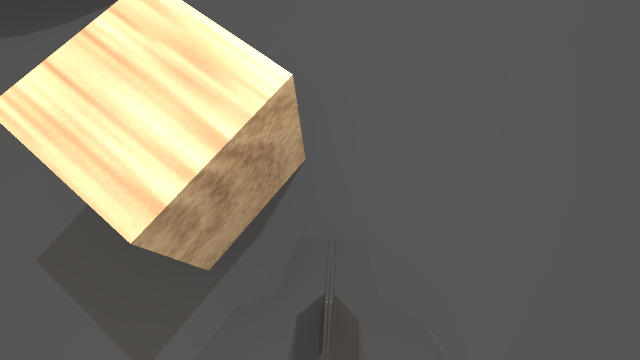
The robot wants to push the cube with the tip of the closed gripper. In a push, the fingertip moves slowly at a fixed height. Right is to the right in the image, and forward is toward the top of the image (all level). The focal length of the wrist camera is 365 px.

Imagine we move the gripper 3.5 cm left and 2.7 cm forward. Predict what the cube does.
It slides along with almost no turn.
